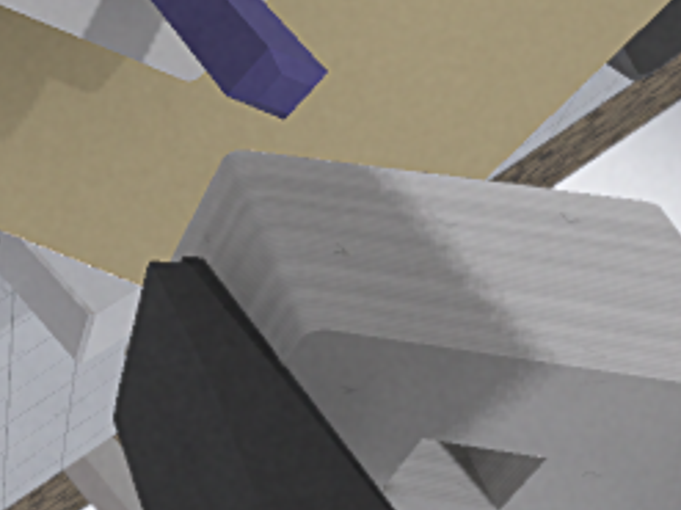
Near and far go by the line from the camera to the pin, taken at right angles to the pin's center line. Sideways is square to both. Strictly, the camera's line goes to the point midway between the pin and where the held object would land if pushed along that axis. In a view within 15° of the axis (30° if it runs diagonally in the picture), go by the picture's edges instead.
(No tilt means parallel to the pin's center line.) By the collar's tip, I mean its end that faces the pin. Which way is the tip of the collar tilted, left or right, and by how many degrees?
Right, 11.4 degrees
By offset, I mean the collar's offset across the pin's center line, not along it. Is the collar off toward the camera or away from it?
toward
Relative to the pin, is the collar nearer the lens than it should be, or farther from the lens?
Nearer
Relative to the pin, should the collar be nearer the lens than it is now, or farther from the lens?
Farther
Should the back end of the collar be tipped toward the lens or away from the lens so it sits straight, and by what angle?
Toward the lens, 3.7°
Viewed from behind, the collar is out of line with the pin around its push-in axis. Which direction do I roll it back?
Clockwise
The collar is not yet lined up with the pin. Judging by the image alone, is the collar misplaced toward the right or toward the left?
Toward the left
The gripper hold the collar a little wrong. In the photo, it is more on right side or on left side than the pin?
Left side
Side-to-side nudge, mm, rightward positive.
5 mm
